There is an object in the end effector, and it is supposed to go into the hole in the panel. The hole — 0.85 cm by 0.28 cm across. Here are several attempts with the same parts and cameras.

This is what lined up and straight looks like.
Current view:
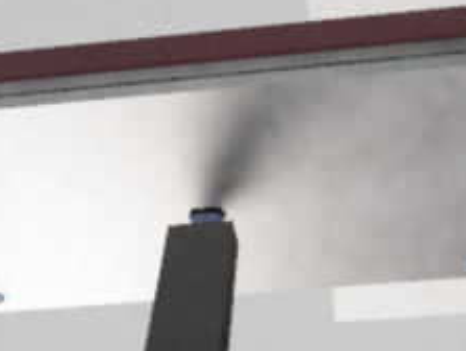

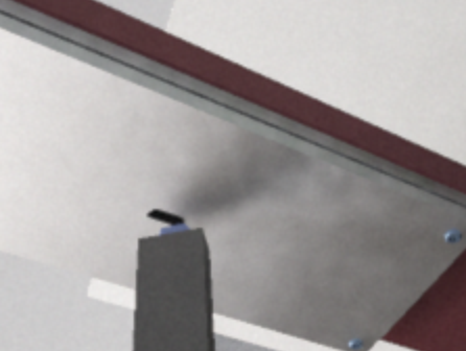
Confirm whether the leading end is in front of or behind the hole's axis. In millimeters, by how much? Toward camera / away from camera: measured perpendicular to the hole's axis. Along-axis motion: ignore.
1 mm behind
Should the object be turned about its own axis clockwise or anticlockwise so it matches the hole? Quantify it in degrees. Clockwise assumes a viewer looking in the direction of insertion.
32° clockwise
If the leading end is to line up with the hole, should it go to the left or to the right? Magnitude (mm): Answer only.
2 mm left
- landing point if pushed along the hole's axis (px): (176, 221)

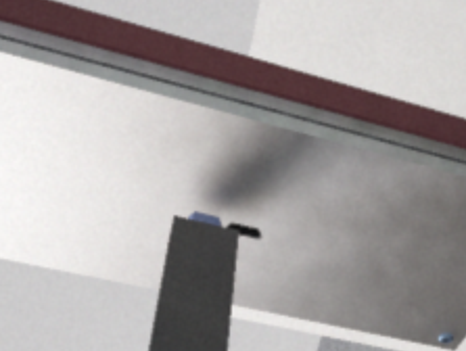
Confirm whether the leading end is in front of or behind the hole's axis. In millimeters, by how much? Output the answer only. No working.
4 mm in front
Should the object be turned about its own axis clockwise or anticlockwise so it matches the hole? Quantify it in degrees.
3° anticlockwise
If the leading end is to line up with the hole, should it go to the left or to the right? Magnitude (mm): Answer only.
9 mm right
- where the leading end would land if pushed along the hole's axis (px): (207, 210)
